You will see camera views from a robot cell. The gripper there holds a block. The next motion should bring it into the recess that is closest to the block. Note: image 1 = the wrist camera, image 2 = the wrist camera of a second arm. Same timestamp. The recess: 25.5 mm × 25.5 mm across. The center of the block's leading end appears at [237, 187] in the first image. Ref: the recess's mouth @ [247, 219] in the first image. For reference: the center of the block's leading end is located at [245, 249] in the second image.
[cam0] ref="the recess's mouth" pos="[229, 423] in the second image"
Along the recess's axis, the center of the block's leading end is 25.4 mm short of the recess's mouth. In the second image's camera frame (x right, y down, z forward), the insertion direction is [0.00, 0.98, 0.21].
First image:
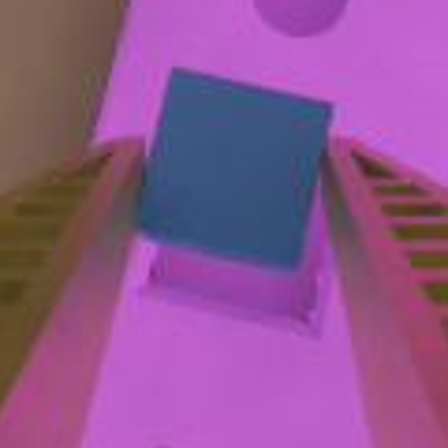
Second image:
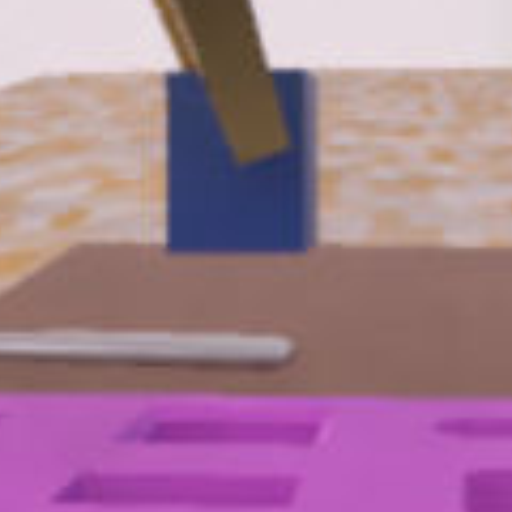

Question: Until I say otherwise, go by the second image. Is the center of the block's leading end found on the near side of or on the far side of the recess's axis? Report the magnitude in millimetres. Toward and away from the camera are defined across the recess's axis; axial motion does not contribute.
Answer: 1.3 mm to the far side
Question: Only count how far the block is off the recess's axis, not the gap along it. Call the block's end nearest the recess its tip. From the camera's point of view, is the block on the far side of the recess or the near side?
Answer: The far side
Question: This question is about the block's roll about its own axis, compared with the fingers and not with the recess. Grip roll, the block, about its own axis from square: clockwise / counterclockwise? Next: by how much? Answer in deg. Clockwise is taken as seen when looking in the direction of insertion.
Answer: 13.3° clockwise
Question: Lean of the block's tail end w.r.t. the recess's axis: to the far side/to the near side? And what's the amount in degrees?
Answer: 0.0°
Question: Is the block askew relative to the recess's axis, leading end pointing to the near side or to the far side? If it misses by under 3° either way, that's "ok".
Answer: ok
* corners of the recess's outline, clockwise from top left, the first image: [186, 120], [346, 157], [310, 323], [145, 283]
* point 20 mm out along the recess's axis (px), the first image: [245, 209]
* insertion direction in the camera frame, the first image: [0.01, 0.22, 0.98]
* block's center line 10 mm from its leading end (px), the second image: [244, 180]
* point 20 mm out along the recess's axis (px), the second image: [228, 287]
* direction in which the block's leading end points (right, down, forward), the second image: [0.00, 0.98, 0.21]
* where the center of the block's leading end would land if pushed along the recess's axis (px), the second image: [246, 422]
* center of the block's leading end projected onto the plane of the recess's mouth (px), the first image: [240, 202]
